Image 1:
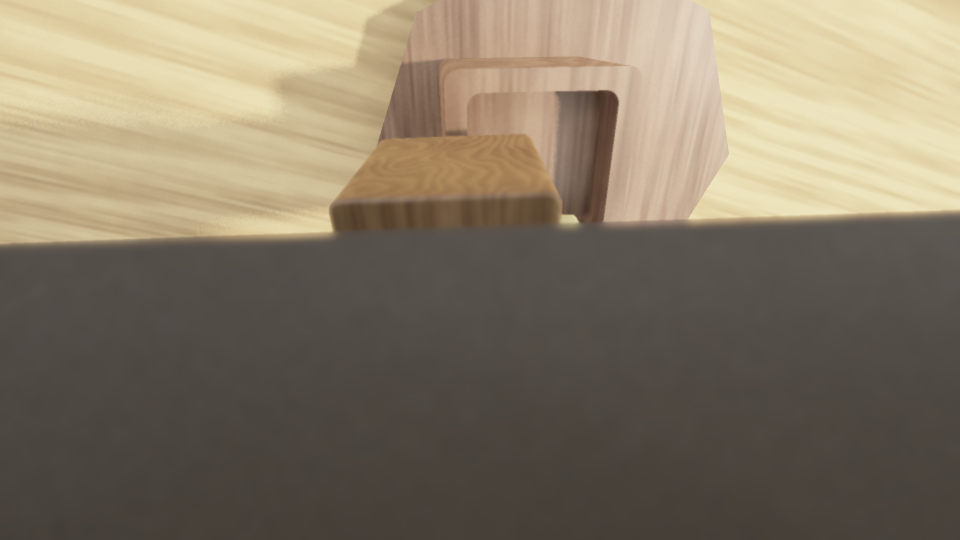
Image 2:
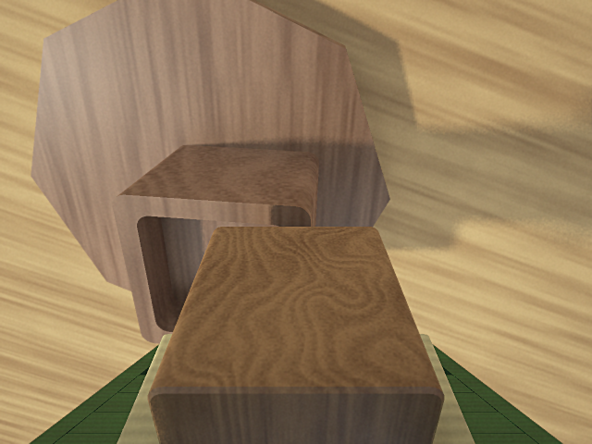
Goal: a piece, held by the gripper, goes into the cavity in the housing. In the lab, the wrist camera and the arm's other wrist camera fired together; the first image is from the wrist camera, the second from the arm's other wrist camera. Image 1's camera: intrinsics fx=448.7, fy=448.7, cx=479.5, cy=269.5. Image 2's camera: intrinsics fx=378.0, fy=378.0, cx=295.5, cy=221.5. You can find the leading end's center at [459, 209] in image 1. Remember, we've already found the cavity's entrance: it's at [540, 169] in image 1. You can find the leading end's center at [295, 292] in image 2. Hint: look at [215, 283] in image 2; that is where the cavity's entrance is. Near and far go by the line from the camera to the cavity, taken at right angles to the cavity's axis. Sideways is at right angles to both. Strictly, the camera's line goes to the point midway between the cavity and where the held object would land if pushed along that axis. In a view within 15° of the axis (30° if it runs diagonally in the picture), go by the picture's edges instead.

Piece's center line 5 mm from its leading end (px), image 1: [458, 217]
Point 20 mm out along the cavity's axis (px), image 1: [562, 195]
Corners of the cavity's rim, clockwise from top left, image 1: [466, 93], [620, 89], [602, 232], [469, 239]
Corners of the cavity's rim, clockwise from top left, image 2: [134, 215], [288, 226], [286, 343], [157, 330]
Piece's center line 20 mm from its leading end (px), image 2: [295, 366]
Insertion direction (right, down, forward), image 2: [0.10, -0.46, 0.88]
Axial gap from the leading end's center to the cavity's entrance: 8.5 mm
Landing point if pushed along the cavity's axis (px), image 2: [299, 270]
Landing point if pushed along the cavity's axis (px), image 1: [456, 196]

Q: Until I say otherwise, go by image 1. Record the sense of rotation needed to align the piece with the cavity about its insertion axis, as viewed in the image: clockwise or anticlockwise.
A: clockwise

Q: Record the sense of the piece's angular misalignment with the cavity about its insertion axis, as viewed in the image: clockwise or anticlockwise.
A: anticlockwise
